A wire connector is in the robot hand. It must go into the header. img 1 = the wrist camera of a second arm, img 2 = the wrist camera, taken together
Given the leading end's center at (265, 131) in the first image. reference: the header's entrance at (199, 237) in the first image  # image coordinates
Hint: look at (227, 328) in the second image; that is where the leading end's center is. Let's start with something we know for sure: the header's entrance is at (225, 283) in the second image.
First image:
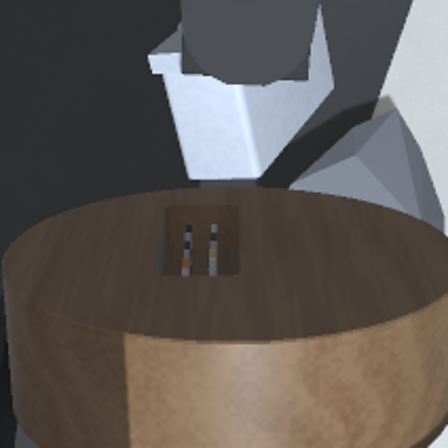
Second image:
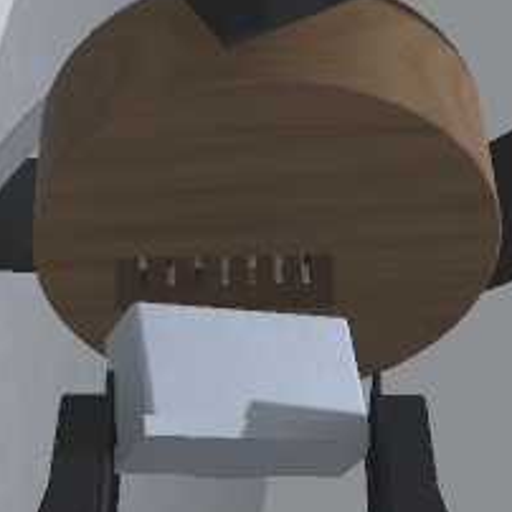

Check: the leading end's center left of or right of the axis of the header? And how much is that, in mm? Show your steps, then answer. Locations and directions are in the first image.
Leading end at (265, 131), header at (199, 237)
Gap along the axis ≈ 12.3 mm
Pushed straight in, it lands at (264, 237)
Its miss has a component of 64.9 px right
Scale that way ≈ 8.77 px/mm
Offset = 64.9 / 8.77 = 7.4 mm
Answer: 7.4 mm right
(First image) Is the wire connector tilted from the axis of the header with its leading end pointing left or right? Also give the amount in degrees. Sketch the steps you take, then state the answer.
Leading end at (265, 131)
10 mm back along its center line: (246, 44)
If it were straight, that would be at (266, 39)
The difference has a component of 19.8 px left
At about 9.39 px/mm, that's 19.8 / 9.39 = 2.1 mm
Its tail end leans asin(2.1 / 10) = 12° that way, so its leading end points right
Answer: 12° right
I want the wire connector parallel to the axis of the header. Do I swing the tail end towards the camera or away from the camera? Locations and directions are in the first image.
away
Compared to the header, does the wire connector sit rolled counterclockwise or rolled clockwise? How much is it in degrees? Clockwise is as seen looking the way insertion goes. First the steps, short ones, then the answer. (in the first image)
Across its leading end, its midline runs from (230, 133) to (301, 130)
Matched to the header, that would run from (227, 139) to (303, 123)
So it's rolled about 24° clockwise
Answer: 24° clockwise
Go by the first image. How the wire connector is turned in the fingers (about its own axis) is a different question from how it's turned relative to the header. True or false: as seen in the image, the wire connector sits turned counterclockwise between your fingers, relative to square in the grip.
False
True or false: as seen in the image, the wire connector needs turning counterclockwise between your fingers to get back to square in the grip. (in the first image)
True
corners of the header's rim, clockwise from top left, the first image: (165, 205), (239, 205), (240, 275), (152, 275)
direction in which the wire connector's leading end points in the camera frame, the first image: [0.21, 0.84, 0.49]
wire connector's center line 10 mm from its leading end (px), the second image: (243, 419)
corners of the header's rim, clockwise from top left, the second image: (110, 258), (339, 253), (334, 308), (116, 312)
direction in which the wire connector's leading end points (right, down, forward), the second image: [-0.16, -0.91, 0.39]
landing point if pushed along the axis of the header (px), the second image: (224, 238)
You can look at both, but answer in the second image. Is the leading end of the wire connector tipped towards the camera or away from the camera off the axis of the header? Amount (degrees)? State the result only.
12° towards
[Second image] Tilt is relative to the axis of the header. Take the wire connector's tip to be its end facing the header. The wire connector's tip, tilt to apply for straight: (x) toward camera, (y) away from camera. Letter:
y
